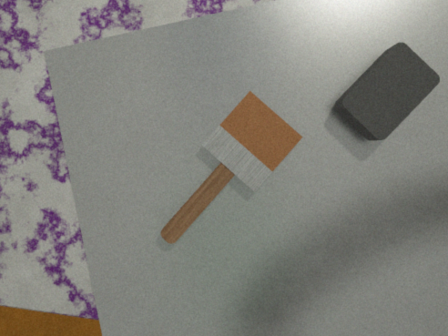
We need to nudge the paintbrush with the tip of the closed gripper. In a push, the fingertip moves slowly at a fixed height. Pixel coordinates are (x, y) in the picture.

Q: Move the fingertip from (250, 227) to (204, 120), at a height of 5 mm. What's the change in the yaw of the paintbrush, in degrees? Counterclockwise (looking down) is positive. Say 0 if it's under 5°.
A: -50

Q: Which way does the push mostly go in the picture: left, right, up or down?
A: up
